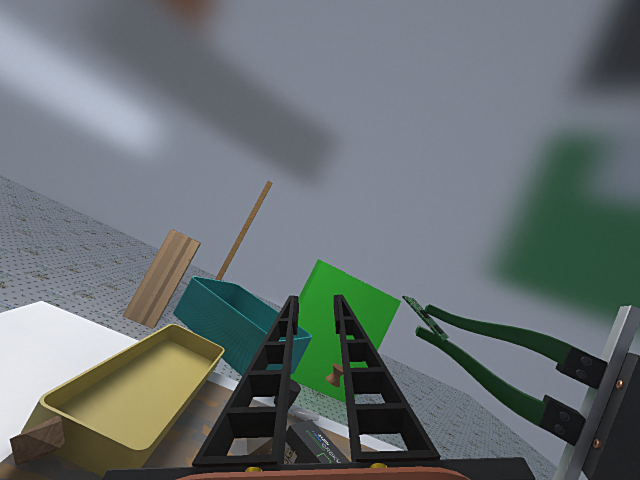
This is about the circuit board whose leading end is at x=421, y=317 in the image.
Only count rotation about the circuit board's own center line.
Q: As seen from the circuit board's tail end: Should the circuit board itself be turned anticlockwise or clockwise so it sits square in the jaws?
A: Clockwise
